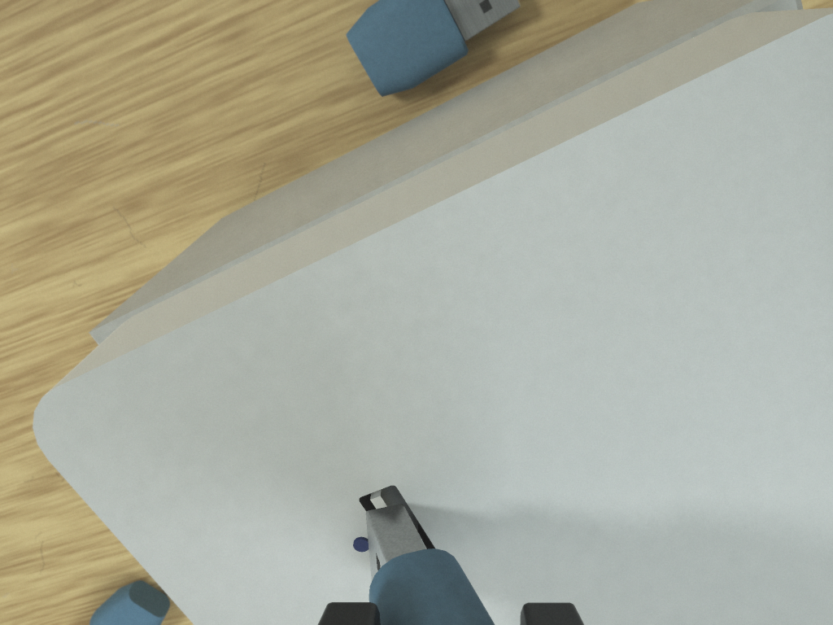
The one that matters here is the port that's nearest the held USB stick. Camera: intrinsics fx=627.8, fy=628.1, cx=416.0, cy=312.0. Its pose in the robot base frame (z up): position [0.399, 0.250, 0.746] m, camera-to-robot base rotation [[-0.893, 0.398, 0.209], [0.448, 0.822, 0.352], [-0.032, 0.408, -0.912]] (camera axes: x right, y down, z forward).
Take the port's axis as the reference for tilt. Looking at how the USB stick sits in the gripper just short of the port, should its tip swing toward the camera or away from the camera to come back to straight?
Its tip should swing 13° toward the camera.
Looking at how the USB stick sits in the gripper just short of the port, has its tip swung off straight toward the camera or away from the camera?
Its tip has swung 13° away from the camera.
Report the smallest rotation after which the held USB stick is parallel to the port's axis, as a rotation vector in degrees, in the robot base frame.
[-1, 21, 0]
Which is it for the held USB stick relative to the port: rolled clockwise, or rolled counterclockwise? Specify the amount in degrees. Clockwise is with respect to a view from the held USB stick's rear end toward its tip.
Clockwise, 25 degrees
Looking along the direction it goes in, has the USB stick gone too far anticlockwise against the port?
No
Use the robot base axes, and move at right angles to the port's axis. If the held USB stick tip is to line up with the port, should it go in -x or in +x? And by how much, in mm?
-x, 2 mm
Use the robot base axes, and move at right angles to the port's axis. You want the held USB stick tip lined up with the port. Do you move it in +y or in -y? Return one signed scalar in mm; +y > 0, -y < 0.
-1
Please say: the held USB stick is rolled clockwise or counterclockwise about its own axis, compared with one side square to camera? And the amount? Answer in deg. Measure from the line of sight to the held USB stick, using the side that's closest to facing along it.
Clockwise, 16 degrees
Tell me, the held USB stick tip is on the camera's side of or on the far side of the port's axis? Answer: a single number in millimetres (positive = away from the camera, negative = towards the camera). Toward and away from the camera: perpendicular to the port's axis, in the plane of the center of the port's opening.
+2
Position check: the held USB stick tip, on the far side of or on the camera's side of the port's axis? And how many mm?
Far side, 2 mm
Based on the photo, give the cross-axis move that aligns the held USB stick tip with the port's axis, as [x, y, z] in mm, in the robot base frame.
[-2.1, -1.0, 0.0]
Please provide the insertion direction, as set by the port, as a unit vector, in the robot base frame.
[0.00, 0.00, -1.00]
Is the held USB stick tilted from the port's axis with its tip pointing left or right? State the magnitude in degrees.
Left, 17 degrees
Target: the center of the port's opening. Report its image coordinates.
x=400, y=529
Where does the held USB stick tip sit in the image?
x=387, y=551
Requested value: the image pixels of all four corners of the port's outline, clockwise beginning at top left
x=357, y=498, x=394, y=484, x=441, y=558, x=405, y=570
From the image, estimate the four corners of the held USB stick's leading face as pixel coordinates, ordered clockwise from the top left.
x=365, y=510, x=403, y=502, x=409, y=591, x=372, y=600
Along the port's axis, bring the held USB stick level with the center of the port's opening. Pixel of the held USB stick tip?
x=388, y=540
